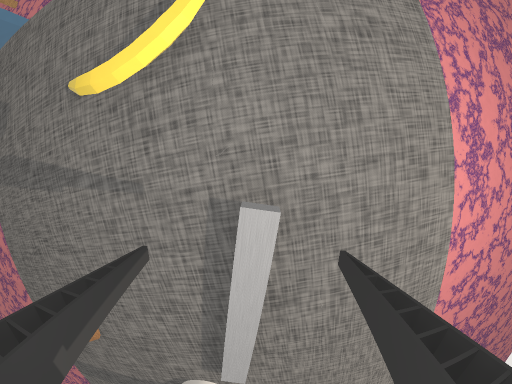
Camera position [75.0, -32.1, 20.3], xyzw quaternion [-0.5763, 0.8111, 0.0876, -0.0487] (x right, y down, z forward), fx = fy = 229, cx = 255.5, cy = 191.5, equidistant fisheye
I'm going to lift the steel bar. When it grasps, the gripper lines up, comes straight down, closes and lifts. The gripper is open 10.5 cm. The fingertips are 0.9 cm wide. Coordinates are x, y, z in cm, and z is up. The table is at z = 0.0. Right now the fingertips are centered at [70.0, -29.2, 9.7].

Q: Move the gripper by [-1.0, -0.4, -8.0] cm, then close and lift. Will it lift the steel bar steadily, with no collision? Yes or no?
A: No
